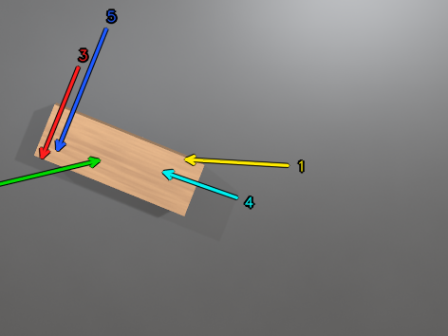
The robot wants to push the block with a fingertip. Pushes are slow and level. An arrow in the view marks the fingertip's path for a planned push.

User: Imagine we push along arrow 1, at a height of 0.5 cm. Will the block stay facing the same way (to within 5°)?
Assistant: Yes.
